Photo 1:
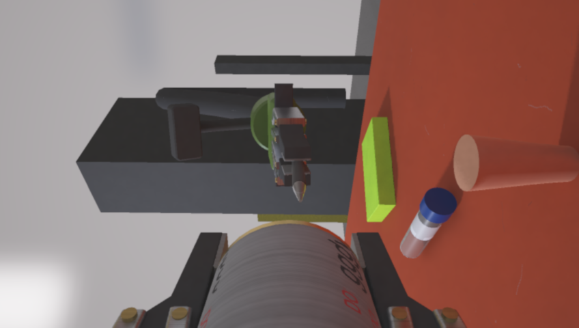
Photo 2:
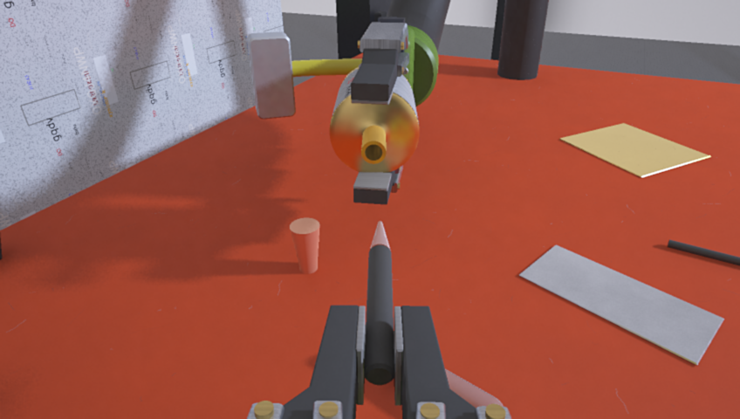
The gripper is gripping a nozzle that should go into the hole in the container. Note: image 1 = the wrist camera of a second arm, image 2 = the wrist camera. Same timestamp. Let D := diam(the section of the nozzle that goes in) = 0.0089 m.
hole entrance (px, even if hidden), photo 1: [289, 249]
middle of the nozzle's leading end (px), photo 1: [300, 201]
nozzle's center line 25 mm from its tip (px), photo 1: [299, 186]
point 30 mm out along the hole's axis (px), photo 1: [289, 219]
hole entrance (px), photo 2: [373, 152]
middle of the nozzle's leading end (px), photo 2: [380, 222]
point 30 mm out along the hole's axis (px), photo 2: [372, 176]
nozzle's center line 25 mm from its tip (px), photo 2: [380, 254]
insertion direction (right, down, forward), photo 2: [0.02, -0.50, 0.87]
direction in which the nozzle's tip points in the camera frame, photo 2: [0.02, -0.50, 0.87]
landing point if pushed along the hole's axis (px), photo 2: [380, 163]
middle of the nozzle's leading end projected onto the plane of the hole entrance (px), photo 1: [304, 256]
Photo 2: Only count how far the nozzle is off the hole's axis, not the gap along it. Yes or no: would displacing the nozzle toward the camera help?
Yes
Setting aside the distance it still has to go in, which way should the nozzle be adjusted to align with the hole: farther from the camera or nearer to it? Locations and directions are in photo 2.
Nearer
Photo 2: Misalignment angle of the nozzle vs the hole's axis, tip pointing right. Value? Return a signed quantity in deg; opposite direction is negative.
0.0
